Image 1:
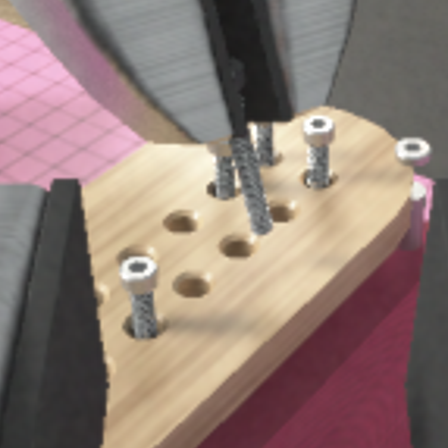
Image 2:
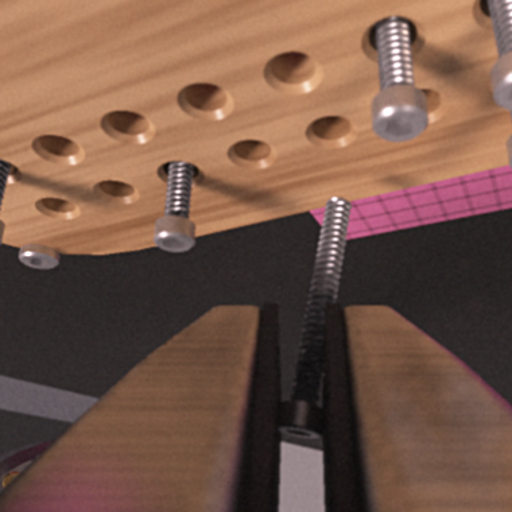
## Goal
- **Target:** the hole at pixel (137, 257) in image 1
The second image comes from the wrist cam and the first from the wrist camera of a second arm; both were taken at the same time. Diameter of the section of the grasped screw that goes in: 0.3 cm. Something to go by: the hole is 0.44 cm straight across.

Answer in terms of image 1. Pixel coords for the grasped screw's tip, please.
(262, 229)
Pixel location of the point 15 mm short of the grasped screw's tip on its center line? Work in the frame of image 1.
(240, 139)
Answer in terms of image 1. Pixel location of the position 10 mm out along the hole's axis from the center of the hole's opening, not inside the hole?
(130, 197)
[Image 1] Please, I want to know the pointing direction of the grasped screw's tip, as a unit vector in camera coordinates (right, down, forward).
[0.19, 0.80, 0.58]
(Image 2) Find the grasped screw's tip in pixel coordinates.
(339, 203)
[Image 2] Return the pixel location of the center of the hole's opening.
(205, 102)
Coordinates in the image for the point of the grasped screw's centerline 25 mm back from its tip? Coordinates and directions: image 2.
(300, 424)
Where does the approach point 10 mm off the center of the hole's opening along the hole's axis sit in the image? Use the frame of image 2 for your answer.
(198, 186)
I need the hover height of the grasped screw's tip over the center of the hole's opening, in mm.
6 mm
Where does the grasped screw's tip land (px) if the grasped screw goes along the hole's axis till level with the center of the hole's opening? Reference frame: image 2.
(337, 160)
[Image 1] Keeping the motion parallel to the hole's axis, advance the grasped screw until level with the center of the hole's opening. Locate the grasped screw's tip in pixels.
(263, 263)
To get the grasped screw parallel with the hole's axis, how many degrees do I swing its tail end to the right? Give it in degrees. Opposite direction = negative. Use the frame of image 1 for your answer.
9
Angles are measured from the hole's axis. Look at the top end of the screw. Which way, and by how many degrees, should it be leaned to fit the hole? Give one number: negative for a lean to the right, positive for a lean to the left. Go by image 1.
-9°
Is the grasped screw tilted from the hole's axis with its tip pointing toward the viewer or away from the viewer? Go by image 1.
away
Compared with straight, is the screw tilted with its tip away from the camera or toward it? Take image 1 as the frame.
It's tilted with its tip away from the camera.
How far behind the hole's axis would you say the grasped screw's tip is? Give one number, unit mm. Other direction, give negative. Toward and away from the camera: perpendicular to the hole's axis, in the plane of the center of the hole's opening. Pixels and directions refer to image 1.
-3
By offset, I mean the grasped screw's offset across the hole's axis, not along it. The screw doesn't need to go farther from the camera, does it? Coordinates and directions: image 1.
Yes, it does.
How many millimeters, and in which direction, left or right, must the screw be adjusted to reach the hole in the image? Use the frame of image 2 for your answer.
14 mm, left
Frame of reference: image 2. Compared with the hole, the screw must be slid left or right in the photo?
Left
